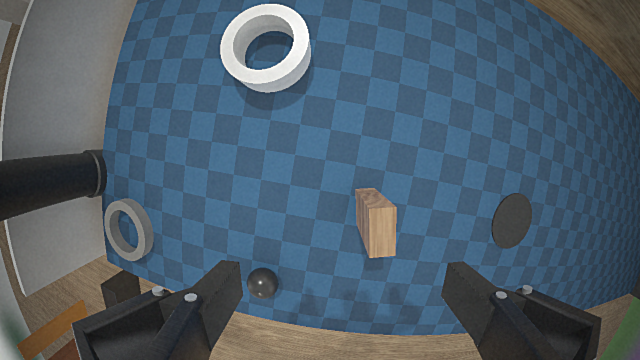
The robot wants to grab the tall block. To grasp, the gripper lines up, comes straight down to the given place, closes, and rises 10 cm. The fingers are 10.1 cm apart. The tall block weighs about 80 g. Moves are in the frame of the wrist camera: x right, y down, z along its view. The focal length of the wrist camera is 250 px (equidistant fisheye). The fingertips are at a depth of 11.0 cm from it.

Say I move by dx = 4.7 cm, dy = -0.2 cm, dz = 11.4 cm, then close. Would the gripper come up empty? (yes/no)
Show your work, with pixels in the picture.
Open fingertips: [329, 231] and [433, 230]
Their height above the table: 10.6 cm
Way in: clear.
The fingers overlap it by 0.5 cm from their tips.
Width at the pads: 2.5 cm
Once gripped, the pads press on it head-on.
Weight: about 80 g
Center of mass: [372, 217], 0.1 cm horizontally from the middle of where it's gripped
The pads can hold that.
Answer: no

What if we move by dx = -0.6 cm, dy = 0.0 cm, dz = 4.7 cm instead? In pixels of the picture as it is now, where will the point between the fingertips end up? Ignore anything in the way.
[328, 256]

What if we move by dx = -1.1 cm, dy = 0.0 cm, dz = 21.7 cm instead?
[321, 217]

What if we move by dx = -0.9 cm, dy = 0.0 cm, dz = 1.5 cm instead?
[326, 273]

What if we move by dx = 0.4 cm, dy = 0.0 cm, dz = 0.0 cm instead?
[355, 285]

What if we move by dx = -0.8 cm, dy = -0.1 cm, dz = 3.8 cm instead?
[326, 259]

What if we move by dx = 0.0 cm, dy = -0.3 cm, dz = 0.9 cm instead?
[344, 272]

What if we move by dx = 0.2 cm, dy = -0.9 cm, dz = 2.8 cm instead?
[344, 251]

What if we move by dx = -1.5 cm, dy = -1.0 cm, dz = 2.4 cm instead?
[315, 252]
